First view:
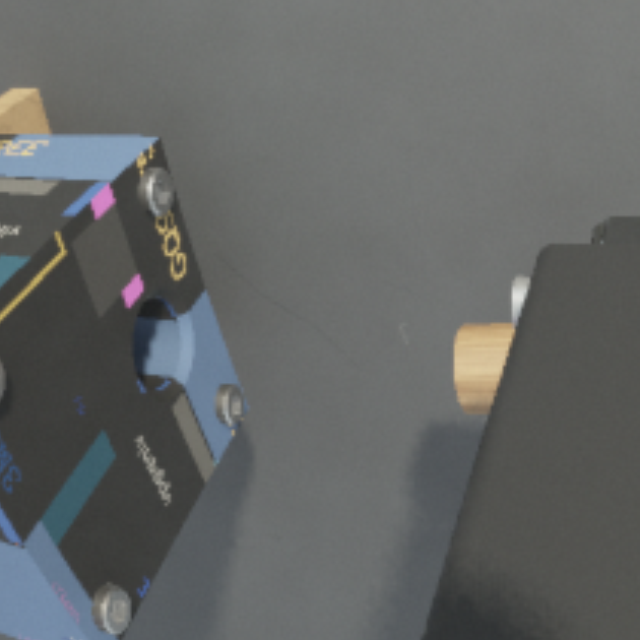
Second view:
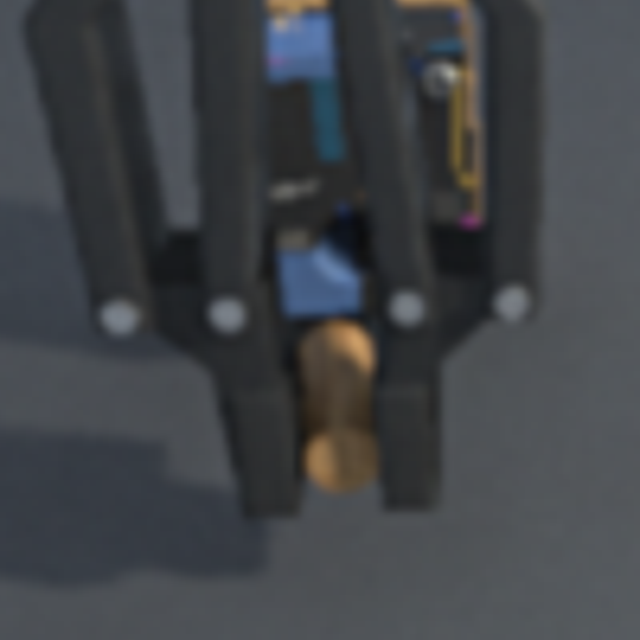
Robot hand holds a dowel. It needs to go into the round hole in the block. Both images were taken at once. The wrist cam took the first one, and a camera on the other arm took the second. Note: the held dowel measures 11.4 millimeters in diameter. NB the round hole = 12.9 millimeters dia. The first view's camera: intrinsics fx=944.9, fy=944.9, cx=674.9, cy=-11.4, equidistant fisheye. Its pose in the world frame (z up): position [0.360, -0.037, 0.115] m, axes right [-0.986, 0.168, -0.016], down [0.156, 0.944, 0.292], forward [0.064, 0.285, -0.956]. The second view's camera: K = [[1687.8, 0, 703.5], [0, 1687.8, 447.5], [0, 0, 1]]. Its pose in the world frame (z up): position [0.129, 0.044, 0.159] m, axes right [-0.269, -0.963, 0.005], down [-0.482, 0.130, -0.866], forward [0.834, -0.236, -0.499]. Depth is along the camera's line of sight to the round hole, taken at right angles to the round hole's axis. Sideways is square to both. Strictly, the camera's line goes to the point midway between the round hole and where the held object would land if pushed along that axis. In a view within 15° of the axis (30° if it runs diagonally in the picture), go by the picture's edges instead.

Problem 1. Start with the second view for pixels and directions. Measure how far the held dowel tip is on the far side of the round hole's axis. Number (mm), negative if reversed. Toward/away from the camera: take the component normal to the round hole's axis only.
+2.3
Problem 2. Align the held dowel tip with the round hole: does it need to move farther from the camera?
No
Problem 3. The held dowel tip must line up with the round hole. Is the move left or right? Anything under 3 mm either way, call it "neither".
neither
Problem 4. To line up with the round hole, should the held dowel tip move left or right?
Right
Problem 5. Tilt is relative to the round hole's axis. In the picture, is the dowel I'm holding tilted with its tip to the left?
Yes
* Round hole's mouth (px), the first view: x=164, y=344
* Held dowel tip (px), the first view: x=468, y=369
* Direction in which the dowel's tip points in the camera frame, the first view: [-0.99, 0.11, 0.05]
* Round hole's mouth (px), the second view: x=352, y=246
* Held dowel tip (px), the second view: x=335, y=352
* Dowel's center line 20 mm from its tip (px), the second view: x=340, y=406
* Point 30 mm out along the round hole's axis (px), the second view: x=350, y=311
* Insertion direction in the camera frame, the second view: [-0.16, -0.49, 0.85]
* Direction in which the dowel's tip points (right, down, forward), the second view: [-0.22, -0.49, 0.85]
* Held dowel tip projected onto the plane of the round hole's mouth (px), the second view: x=341, y=256
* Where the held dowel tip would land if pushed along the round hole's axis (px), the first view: x=176, y=350
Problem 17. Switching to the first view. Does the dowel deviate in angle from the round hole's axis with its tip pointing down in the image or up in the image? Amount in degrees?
2.6° down
